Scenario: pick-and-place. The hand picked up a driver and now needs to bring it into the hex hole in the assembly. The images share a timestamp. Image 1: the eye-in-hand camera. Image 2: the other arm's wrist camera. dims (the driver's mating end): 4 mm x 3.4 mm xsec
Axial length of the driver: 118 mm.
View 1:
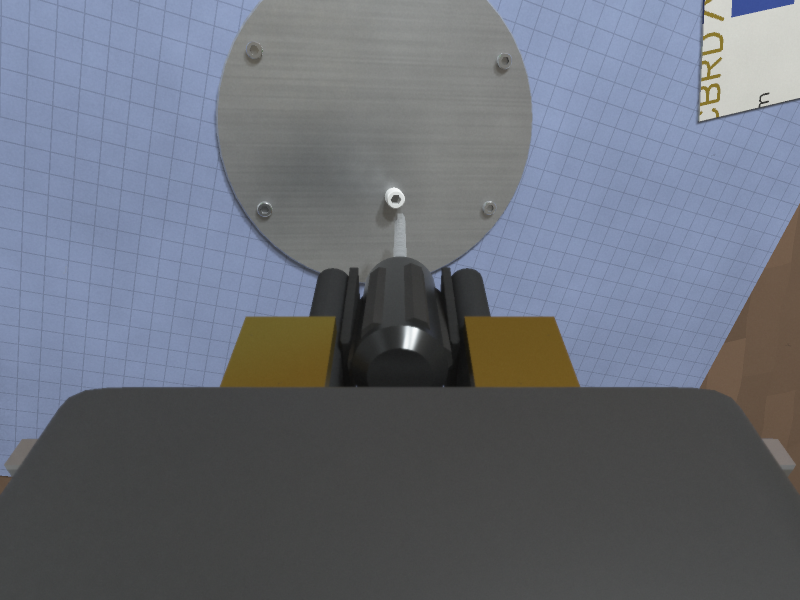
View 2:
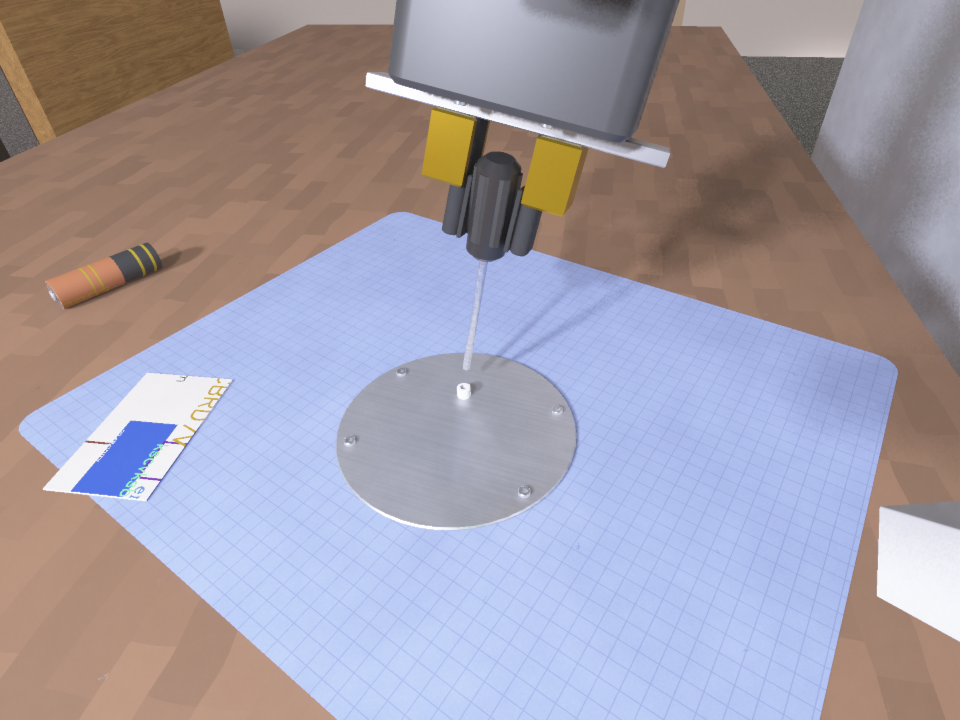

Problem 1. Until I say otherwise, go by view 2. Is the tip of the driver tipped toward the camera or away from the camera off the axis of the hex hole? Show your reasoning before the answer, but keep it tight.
If it were straight, the driver would be seen about 50° from end-on
It's seen about 46° from end-on
Its tail end leans 50 - 46 = 4° toward the camera, so its tip points away from the camera
Final answer: Away
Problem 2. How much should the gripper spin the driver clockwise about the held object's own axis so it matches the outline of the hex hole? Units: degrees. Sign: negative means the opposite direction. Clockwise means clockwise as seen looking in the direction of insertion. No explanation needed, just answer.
+2
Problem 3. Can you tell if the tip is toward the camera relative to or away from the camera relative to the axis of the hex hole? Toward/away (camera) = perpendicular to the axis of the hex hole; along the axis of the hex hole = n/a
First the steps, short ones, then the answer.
View 2: tip at [466, 368], hex hole at [463, 386]
View 1: tip at [399, 217], hex hole at [396, 199]
Let g be the gap along the axis, d the offset away from view 2's camera, and s the offset to the right in view 2
s ≈ 1.9 mm
In view 2 it looks 10.0 mm out along the axis: 0.74 g + 0.67 d = 10.0
In view 1 it looks 6.3 mm out along the axis: 0.27 g + 0.94 d - 0.23 s = 6.3
Solving: g = 9.5 mm, d = 4.4 mm
Final answer: Away
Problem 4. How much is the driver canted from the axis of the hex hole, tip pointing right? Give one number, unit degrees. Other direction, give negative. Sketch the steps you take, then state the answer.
Tip at [466, 368]
50 mm back along its center line: [478, 293]
If it were straight, that would be at [461, 289]
The difference has a component of 16.2 px right
At about 2.07 px/mm, that's 16.2 / 2.07 = 7.8 mm
Its tail end leans asin(7.8 / 50) = 9° that way, so its tip points left
Final answer: -9
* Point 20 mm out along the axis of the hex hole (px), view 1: [405, 211]
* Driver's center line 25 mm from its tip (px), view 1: [399, 235]
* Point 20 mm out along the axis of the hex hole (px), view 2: [462, 358]
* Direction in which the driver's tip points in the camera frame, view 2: [-0.13, 0.73, 0.68]
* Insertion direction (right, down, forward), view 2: [0.03, 0.77, 0.63]
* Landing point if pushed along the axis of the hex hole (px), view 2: [466, 381]
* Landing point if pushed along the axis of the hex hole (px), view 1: [395, 211]
